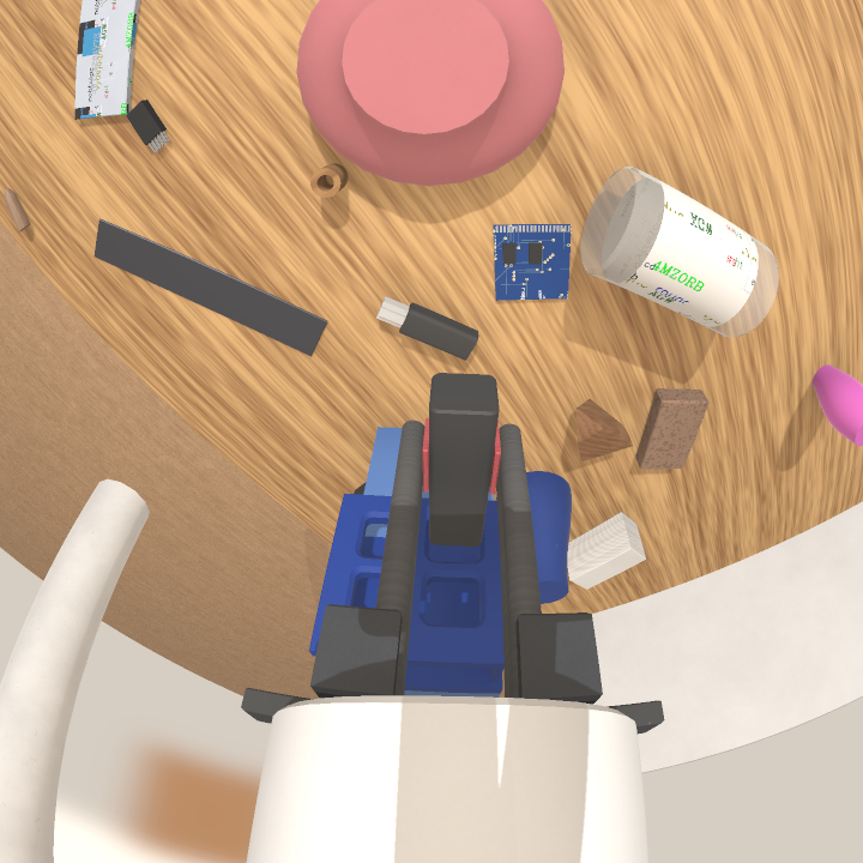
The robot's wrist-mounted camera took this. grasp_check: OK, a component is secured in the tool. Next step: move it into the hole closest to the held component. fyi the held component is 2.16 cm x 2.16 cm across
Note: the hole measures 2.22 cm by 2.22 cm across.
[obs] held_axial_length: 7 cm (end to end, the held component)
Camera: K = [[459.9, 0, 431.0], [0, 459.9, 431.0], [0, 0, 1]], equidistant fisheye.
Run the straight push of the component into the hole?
Yes. It's lined up and straight, so guide it straight in.
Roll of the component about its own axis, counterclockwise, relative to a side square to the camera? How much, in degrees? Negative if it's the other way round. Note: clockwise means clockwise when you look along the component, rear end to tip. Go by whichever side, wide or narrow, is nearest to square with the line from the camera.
2
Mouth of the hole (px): [454, 538]
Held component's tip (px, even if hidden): [455, 526]
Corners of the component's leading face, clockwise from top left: [433, 507], [479, 508], [479, 546], [430, 544]
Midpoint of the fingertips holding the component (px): [460, 440]
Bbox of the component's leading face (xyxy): [430, 507, 479, 546]
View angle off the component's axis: 37°
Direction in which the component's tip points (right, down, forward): [0.00, 0.76, 0.66]
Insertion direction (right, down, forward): [-0.01, 0.75, 0.66]
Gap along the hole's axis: 0.0094 m
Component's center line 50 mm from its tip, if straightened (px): [462, 438]
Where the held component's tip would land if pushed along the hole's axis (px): [454, 539]
